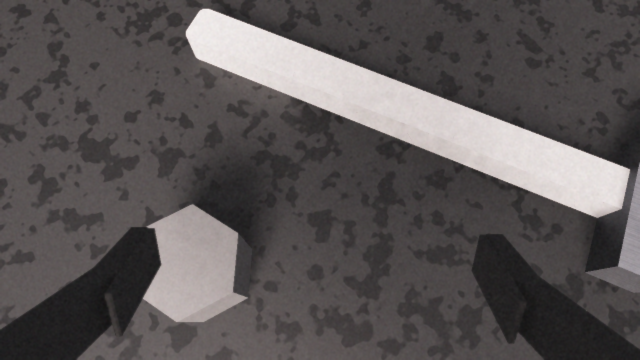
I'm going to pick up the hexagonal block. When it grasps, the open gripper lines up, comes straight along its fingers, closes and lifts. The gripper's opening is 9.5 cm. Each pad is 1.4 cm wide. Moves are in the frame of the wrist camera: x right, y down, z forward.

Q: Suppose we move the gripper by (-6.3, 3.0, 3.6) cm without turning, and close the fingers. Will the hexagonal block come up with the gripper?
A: No.

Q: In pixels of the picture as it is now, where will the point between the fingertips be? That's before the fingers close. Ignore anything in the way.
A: (153, 312)
